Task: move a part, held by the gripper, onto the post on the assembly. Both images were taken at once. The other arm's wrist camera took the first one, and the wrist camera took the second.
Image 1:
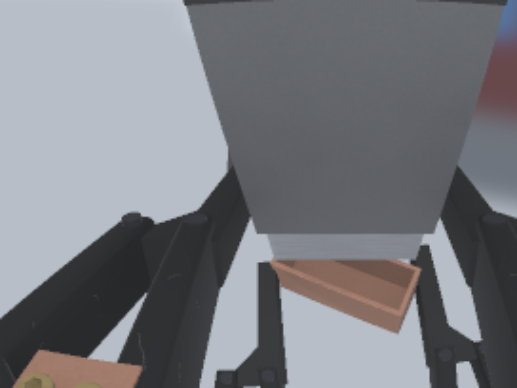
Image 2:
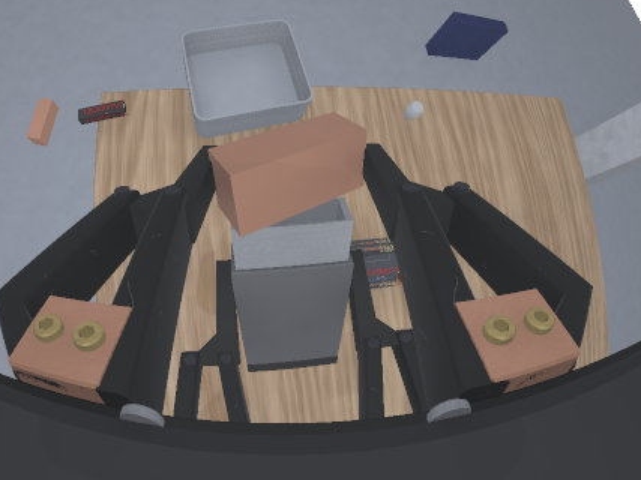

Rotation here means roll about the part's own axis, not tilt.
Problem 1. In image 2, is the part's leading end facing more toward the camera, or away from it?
Away
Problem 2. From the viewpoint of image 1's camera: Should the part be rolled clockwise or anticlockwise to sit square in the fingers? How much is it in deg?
31° anticlockwise
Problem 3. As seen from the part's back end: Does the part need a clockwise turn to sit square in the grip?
Yes
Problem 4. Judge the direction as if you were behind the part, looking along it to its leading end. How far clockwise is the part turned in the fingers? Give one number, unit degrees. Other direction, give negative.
-31
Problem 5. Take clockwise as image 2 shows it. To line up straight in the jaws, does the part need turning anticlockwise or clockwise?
Clockwise
